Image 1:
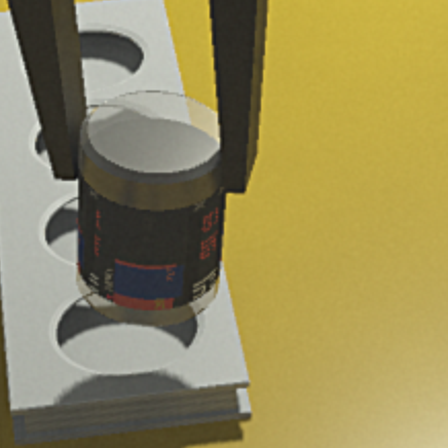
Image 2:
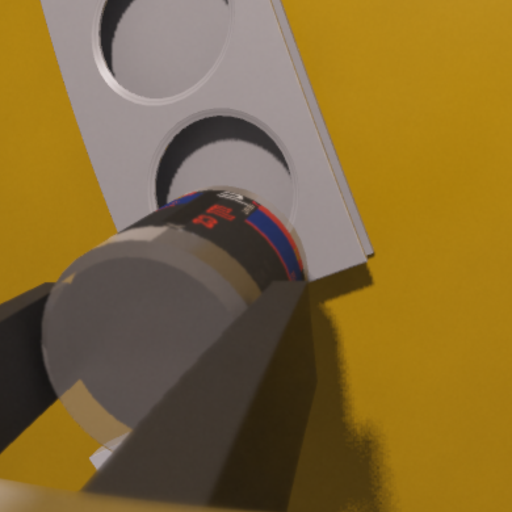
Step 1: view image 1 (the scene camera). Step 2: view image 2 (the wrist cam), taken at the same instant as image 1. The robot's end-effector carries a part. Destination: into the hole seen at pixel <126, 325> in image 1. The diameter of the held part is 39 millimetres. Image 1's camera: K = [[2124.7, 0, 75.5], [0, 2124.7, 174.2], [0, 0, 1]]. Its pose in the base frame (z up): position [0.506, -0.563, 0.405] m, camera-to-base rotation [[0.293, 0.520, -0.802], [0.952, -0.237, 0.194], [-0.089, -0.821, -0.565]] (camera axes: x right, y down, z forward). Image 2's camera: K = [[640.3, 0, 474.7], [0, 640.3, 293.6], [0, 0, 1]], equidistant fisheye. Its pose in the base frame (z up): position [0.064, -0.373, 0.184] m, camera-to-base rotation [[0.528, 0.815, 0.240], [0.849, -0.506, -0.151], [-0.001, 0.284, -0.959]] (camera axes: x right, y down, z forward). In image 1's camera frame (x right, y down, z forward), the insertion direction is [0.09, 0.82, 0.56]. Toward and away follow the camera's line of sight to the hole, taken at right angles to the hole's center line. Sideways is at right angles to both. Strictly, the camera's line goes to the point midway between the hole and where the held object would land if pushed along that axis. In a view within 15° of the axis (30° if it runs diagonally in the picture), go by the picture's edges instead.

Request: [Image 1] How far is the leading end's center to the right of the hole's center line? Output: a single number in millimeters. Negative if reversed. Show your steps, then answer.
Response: Leading end at [147, 283], hole at [126, 325]
Gap along the axis ≈ 27.1 mm
Pushed straight in, it lands at [154, 360]
Its miss has a component of 24.5 px right
Scale that way ≈ 3.53 px/mm
Offset = 24.5 / 3.53 = 6.9 mm
=> +6.9
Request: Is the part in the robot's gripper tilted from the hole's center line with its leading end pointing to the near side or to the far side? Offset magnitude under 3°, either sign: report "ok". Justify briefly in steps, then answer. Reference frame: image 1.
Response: If it were straight, the part would be seen about 53° from end-on
It's seen about 49° from end-on
Its tail end leans 53 - 49 = 4° to the near side, so its leading end points to the far side
=> Far side
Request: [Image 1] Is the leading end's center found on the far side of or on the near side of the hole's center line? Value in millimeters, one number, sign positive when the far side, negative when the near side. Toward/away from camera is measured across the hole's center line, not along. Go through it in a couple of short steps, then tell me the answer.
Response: Image 1: leading end at [147, 283], hole at [126, 325]
Image 2: leading end at [225, 269], hole at [219, 193]
Let g be the gap along the axis, d the offset away from image 1's camera, and s the offset to the right in image 1
s ≈ 6.9 mm
In image 1 it looks 10.7 mm out along the axis: 0.78 g + 0.62 d = 10.7
In image 2 it looks 16.7 mm across the axis (down is positive): -1.0 d - 0.01 s = 16.7
Solving: g = 27.0 mm, d = -16.8 mm
=> -16.8
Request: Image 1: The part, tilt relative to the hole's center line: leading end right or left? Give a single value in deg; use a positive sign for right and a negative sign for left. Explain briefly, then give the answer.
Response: Leading end at [147, 283]
50 mm back along its center line: [155, 138]
If it were straight, that would be at [133, 131]
The difference has a component of 20.2 px right
At about 3.87 px/mm, that's 20.2 / 3.87 = 5.2 mm
Its tail end leans asin(5.2 / 50) = 6° that way, so its leading end points left
=> -6
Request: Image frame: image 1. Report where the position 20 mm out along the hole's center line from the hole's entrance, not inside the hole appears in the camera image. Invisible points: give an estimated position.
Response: [121, 269]
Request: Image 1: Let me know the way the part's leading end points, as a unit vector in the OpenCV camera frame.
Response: [-0.02, 0.78, 0.62]
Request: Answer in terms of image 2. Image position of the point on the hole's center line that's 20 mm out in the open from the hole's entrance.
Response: [187, 204]
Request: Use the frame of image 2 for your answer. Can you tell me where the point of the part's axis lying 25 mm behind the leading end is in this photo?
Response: [193, 307]
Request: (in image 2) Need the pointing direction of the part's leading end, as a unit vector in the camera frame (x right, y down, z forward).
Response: [-0.12, -0.32, 0.94]
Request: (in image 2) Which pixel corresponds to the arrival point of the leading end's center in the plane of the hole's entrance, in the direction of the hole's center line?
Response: [262, 244]
